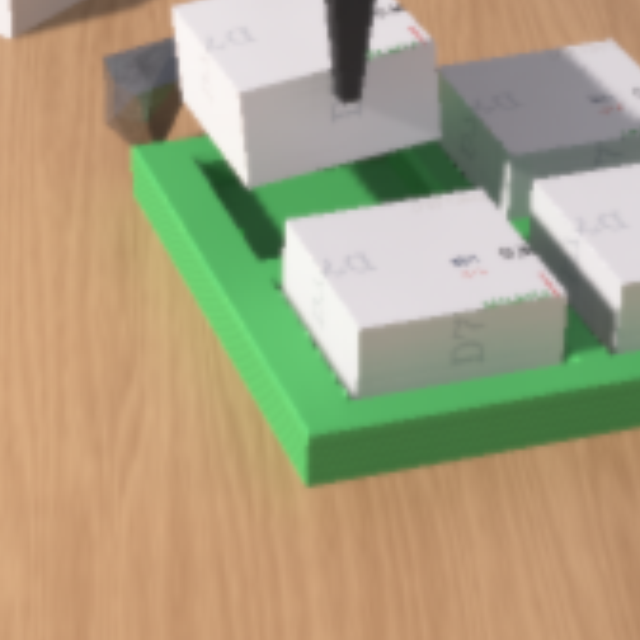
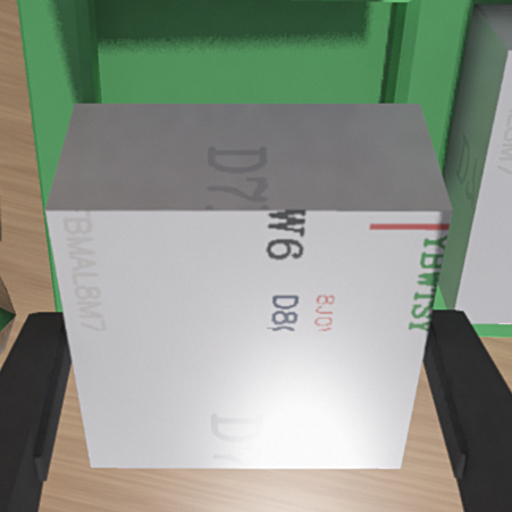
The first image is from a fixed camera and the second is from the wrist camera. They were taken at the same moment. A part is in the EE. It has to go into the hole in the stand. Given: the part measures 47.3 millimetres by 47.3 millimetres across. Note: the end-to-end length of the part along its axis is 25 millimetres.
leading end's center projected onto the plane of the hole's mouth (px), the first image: [307, 193]
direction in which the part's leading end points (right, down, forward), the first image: [0.14, 0.85, 0.52]
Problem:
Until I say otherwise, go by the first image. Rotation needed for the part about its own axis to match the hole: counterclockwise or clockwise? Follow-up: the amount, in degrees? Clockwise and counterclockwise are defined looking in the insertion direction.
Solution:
clockwise, 1.3 degrees
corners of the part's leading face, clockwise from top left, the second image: [74, 103], [420, 103], [381, 353], [108, 352]
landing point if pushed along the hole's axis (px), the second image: [243, 181]
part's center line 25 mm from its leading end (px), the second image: [247, 354]
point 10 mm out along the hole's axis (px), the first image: [329, 153]
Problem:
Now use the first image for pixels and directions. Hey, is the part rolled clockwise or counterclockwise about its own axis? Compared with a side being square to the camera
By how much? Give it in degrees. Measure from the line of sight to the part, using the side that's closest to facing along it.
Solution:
counterclockwise, 18.2 degrees
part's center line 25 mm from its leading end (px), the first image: [300, 25]
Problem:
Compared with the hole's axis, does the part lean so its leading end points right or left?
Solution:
right
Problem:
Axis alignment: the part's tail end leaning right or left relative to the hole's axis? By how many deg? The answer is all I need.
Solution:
left, 5.8 degrees
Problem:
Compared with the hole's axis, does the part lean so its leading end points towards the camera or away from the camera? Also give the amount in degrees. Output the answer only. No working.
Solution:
away, 1.5 degrees
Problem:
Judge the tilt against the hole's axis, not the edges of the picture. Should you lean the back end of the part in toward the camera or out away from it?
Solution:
away
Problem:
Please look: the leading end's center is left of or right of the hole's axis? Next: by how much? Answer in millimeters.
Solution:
left, 5.0 mm
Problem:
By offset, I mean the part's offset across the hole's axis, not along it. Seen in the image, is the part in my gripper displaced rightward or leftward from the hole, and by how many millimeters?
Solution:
Leftward, 5.0 mm
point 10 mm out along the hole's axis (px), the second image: [244, 180]
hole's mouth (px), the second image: [243, 152]
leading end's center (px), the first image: [308, 118]
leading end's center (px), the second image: [245, 242]
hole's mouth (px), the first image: [327, 189]
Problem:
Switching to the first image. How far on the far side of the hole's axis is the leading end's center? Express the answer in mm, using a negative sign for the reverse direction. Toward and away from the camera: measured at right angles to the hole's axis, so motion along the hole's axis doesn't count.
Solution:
-2.0
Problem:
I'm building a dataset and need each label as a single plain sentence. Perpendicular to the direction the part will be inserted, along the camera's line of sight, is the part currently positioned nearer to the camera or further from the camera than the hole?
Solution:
It is positioned nearer to the camera.
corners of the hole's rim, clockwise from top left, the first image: [198, 157], [387, 127], [463, 223], [263, 256]
